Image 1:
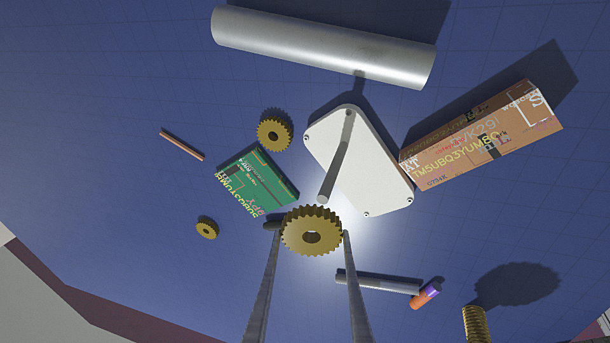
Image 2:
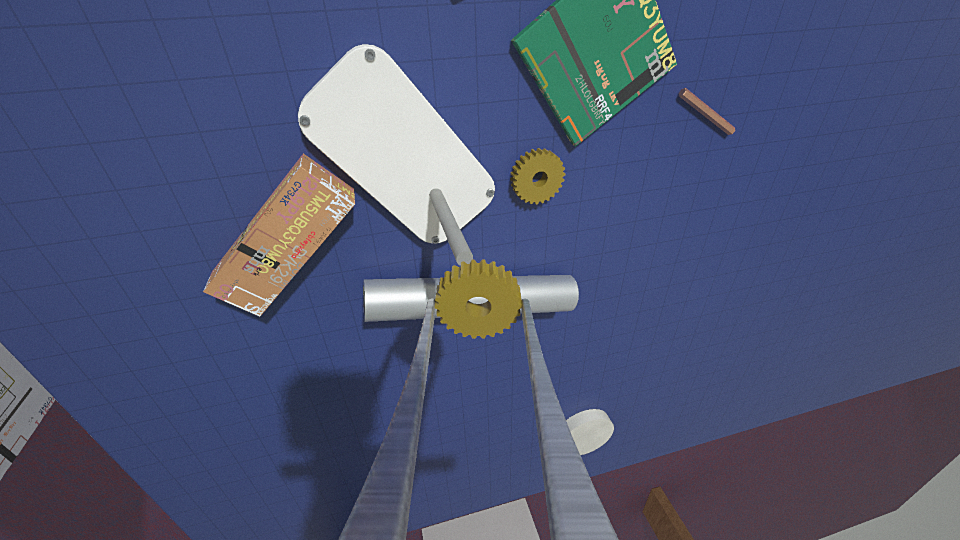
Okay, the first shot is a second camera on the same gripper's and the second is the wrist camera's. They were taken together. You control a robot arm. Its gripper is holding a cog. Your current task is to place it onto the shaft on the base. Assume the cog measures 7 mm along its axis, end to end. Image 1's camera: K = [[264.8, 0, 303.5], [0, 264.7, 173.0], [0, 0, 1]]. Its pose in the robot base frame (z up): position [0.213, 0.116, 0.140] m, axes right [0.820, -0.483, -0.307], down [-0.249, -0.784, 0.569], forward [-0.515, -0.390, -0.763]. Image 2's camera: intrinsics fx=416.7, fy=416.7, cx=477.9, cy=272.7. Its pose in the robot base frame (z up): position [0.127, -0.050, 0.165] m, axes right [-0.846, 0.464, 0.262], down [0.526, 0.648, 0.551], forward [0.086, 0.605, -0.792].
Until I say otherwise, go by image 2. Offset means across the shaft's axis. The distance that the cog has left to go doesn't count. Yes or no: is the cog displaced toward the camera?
No
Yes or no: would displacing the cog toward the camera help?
Yes
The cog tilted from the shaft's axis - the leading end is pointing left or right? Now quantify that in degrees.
14.6° right
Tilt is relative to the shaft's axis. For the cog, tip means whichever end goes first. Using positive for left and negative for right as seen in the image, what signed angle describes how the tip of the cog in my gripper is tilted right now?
-14.6°
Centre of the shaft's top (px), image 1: (322, 199)
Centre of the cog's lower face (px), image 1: (311, 226)
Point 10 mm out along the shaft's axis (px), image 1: (317, 212)
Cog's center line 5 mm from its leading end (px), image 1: (311, 233)
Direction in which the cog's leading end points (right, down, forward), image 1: [0.05, -0.58, 0.81]
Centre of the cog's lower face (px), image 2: (478, 294)
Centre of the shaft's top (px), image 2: (464, 258)
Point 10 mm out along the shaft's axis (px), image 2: (471, 272)
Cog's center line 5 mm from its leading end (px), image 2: (478, 303)
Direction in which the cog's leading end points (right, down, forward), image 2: [0.00, -0.58, 0.81]
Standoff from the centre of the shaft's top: 0.0214 m
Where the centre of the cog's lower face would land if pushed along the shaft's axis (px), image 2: (464, 261)
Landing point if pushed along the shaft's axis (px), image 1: (322, 198)
